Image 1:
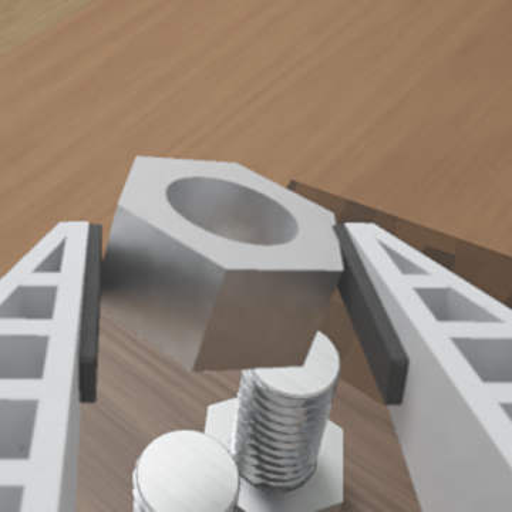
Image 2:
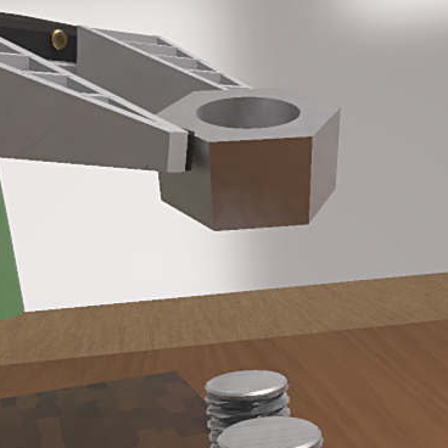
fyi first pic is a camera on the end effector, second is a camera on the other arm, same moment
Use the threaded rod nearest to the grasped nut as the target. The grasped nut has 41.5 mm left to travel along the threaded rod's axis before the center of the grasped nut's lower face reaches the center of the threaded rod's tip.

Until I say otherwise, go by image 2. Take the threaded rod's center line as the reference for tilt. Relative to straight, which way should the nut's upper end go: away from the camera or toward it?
Its upper end should go away from the camera.
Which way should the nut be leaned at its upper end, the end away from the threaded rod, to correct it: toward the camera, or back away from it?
Back away from it
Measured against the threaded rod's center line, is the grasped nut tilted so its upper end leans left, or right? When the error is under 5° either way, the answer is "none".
none
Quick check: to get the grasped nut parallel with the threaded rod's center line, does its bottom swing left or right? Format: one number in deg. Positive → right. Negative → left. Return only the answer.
2.9
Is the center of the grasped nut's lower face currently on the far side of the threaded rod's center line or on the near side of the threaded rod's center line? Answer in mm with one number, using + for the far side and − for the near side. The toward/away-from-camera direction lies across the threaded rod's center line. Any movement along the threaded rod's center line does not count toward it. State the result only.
-3.7
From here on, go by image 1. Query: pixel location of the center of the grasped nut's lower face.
(200, 303)
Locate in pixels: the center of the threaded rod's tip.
(187, 475)
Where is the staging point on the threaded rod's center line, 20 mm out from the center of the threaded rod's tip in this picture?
(194, 412)
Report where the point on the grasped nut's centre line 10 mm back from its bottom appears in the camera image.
(218, 249)
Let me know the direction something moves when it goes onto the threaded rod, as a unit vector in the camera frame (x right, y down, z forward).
[0.01, 0.75, 0.66]
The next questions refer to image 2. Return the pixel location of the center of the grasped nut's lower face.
(249, 195)
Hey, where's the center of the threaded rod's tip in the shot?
(245, 381)
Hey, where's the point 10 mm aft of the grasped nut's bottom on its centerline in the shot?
(248, 148)
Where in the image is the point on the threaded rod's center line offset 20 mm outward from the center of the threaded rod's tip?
(238, 295)
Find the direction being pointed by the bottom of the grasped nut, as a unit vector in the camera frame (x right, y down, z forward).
[0.00, 0.78, 0.62]
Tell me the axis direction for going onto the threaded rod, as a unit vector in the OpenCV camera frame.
[0.07, 0.95, 0.30]
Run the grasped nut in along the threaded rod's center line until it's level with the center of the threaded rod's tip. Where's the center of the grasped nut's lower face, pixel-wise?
(263, 384)
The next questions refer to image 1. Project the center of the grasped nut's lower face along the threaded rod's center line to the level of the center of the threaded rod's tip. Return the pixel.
(186, 448)
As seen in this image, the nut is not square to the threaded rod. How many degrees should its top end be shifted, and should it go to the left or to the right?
11.0 degrees, to the left
